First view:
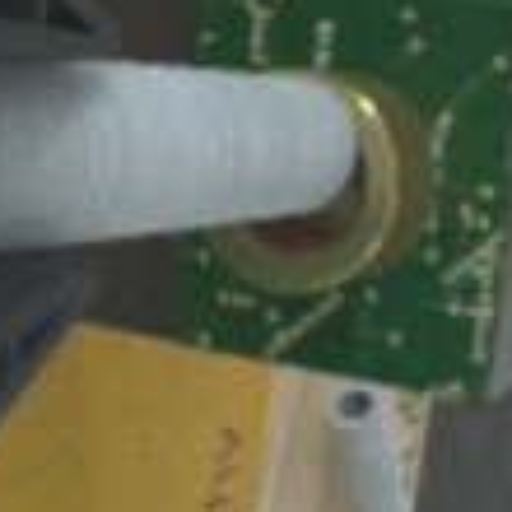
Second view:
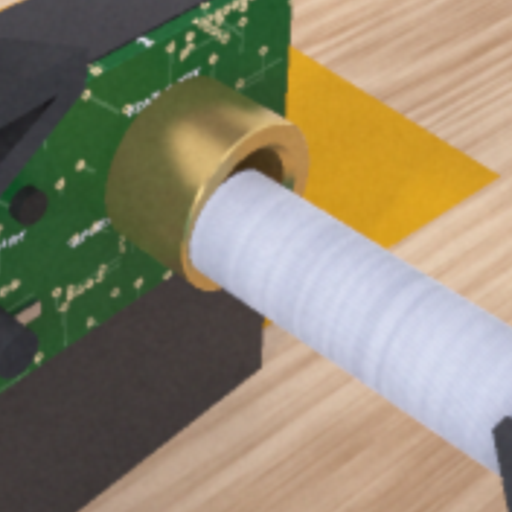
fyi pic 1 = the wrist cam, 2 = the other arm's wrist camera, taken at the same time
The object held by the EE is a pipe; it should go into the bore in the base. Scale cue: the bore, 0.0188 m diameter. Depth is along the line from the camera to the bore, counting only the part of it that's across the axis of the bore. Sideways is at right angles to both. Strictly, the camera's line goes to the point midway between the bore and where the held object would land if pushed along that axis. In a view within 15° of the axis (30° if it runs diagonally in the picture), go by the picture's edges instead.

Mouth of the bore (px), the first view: (290, 180)
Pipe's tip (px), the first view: (292, 145)
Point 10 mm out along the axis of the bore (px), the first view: (255, 183)
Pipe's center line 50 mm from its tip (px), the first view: (70, 150)
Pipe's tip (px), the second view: (230, 222)
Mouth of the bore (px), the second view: (249, 207)
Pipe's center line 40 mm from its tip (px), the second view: (445, 361)
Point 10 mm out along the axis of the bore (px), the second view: (299, 238)
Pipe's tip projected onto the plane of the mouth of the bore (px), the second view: (229, 221)
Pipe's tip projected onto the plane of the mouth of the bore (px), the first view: (293, 145)

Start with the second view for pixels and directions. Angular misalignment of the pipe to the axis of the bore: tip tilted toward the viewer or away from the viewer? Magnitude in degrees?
Toward, 0.1°

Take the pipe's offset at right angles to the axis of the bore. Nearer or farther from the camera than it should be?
nearer

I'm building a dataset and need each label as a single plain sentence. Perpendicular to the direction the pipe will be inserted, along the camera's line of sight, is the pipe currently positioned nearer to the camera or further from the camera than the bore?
It is positioned nearer to the camera.
